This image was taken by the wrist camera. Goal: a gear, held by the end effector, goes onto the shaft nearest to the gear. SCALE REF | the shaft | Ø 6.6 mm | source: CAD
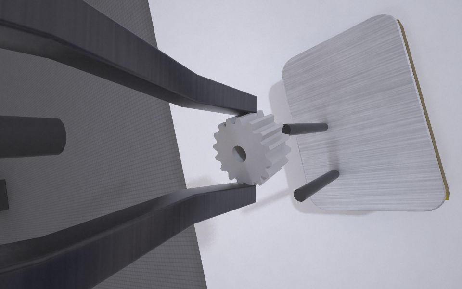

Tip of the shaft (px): (284, 130)

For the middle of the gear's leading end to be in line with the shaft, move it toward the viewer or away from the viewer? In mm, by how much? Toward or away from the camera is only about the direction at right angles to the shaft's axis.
Away, 0.8 mm
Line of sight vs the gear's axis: 38°

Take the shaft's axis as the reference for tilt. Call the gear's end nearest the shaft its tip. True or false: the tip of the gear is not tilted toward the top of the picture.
False
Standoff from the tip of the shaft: 24.5 mm
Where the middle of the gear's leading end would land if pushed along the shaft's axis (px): (287, 138)
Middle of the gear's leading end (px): (260, 142)
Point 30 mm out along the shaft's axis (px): (250, 132)
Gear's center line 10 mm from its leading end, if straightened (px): (246, 144)
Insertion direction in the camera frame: [0.66, -0.07, 0.75]
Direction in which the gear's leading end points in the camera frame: [0.64, -0.30, 0.71]
